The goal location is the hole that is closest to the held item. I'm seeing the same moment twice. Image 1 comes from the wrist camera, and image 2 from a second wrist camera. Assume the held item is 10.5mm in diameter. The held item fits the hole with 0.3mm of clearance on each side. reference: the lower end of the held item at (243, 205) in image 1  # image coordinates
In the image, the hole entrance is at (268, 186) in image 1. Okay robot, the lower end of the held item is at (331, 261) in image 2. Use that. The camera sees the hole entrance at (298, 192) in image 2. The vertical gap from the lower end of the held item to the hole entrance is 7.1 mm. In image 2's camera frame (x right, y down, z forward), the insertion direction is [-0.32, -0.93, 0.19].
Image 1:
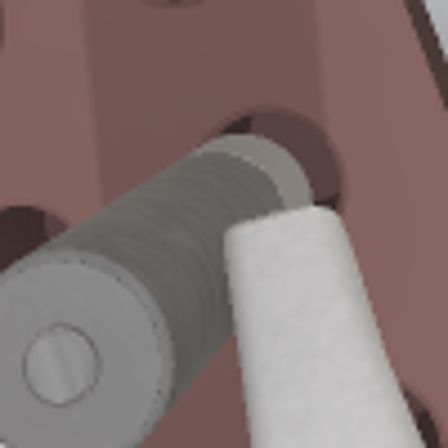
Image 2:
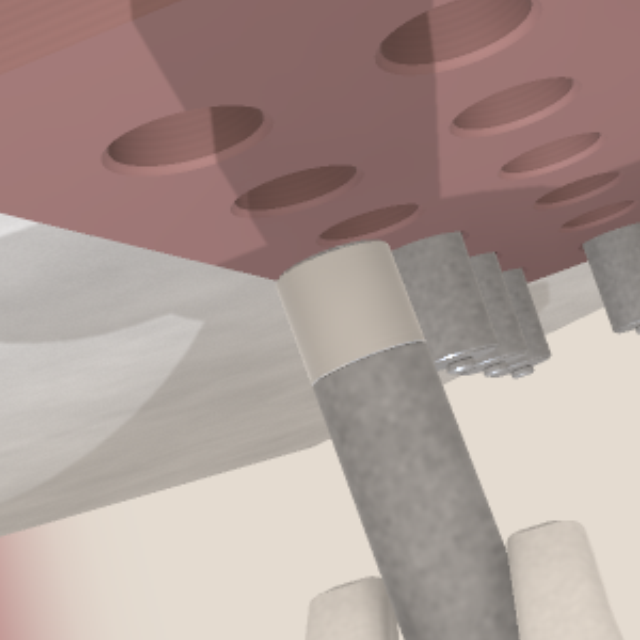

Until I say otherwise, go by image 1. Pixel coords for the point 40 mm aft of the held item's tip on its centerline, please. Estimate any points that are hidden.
(88, 341)
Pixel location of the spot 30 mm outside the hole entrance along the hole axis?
(205, 258)
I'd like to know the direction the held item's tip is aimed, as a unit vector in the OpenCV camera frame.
[0.18, 0.08, 0.98]
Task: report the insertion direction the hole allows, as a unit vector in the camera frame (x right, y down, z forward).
[0.13, 0.09, 0.99]
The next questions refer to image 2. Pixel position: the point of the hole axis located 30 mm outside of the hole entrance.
(398, 516)
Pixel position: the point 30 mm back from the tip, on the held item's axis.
(453, 587)
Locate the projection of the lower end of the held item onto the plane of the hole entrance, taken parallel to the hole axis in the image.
(308, 188)
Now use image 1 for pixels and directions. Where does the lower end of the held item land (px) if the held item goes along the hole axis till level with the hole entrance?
(255, 191)
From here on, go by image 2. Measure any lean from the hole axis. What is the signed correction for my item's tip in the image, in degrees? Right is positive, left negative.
3.2°
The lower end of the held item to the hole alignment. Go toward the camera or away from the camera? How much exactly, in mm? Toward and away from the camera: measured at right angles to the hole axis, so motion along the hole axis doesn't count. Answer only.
away, 0.4 mm
